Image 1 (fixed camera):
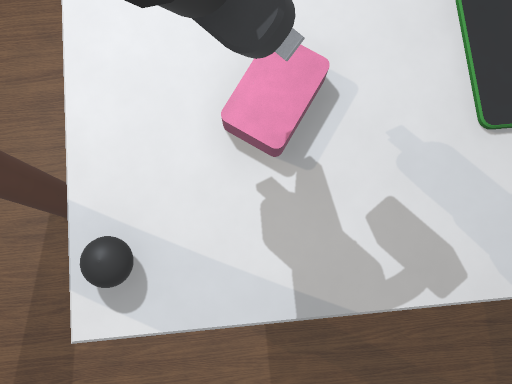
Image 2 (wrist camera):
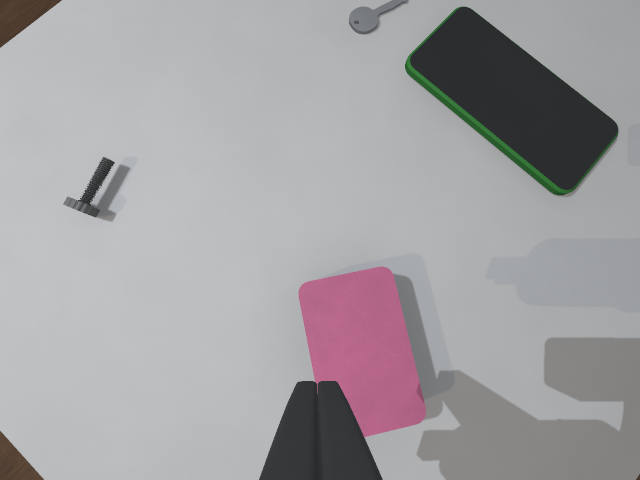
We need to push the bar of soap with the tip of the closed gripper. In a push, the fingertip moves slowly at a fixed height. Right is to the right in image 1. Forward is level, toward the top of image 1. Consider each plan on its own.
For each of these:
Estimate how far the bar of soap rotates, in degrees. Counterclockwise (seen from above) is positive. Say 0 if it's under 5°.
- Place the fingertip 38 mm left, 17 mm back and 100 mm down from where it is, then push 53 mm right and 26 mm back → 37
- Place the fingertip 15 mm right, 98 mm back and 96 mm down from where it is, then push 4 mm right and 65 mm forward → 0
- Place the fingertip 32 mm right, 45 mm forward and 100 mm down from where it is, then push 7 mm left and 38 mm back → 0
